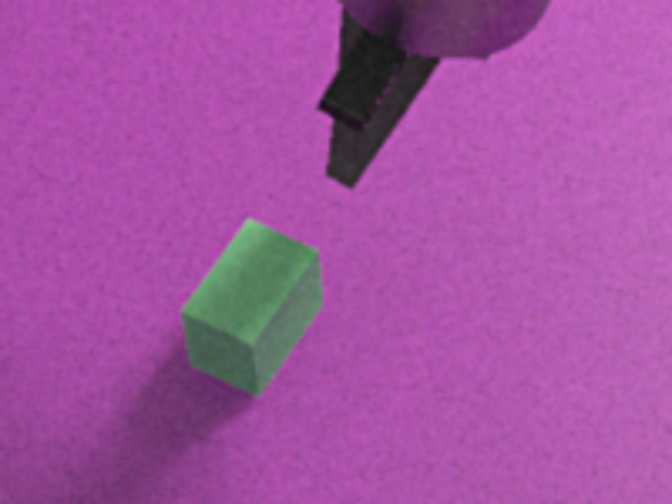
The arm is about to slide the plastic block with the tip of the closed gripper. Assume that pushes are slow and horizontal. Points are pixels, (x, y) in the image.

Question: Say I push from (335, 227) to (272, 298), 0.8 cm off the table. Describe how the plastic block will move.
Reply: It slides along with almost no turn.
